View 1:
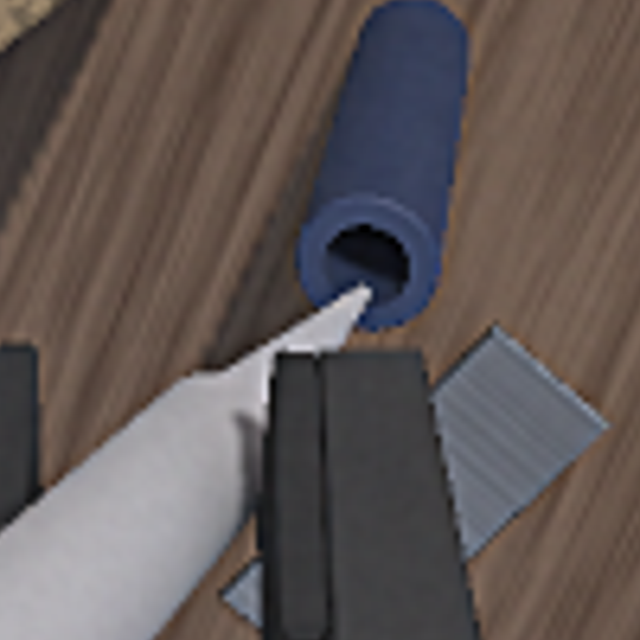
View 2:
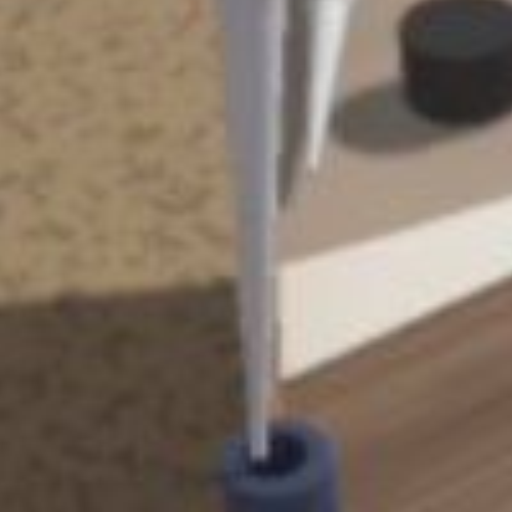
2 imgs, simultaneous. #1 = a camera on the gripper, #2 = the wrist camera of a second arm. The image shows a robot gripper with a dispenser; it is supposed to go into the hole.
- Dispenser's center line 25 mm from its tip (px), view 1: (297, 360)
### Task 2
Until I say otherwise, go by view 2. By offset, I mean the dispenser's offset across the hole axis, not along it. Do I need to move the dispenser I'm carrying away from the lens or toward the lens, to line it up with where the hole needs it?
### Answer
I need to move it away from the lens.
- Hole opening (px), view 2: (273, 455)
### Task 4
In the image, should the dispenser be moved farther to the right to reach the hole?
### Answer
Yes
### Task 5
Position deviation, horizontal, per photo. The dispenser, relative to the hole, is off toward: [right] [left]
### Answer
Left
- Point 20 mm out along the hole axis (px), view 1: (340, 387)
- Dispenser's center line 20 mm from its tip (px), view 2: (254, 266)
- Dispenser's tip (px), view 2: (258, 456)
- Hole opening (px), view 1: (366, 266)
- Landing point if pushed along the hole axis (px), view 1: (363, 287)
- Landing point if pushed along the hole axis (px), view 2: (260, 465)
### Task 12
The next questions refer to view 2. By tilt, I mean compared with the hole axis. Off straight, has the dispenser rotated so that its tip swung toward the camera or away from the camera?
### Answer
Toward the camera
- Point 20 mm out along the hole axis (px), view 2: (248, 296)
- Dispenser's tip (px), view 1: (362, 294)
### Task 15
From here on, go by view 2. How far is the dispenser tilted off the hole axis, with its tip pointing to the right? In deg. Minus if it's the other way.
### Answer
-7
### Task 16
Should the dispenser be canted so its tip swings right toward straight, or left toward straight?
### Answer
Right
